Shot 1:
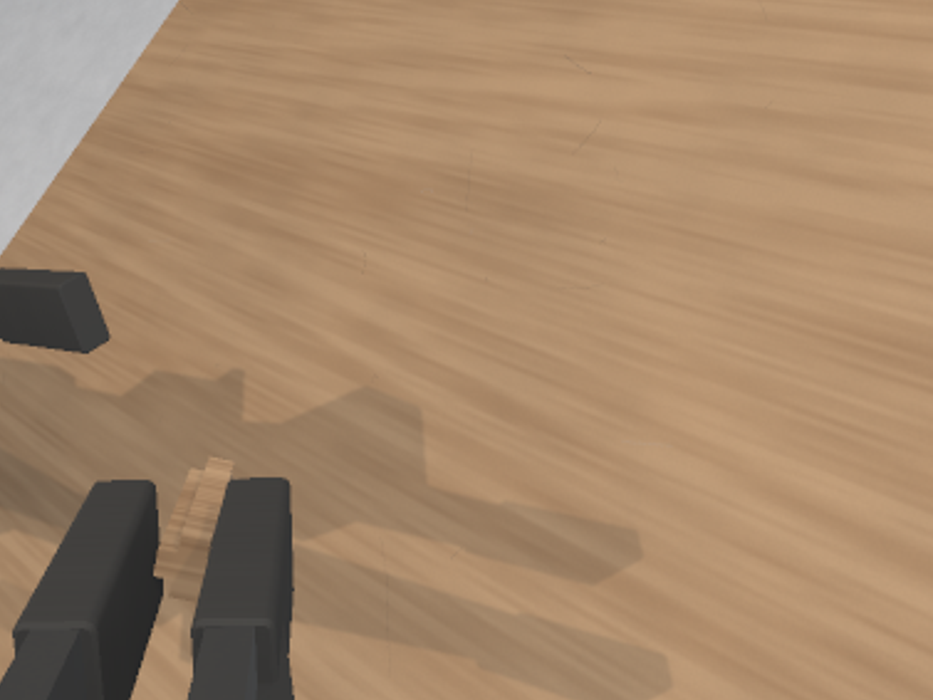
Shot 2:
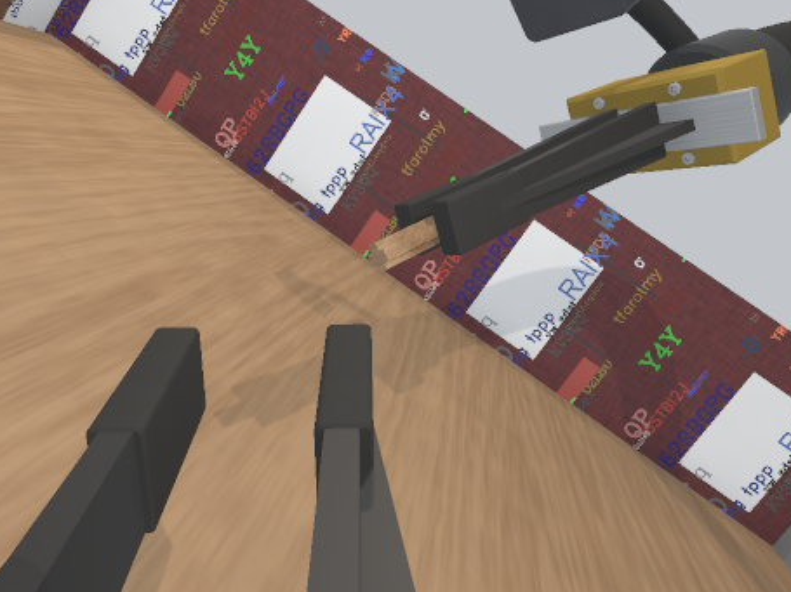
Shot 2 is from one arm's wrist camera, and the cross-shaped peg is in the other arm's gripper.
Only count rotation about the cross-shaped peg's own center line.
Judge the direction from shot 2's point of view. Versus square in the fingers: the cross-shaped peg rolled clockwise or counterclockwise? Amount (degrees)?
13.5° counterclockwise
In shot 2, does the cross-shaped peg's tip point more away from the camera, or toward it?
toward
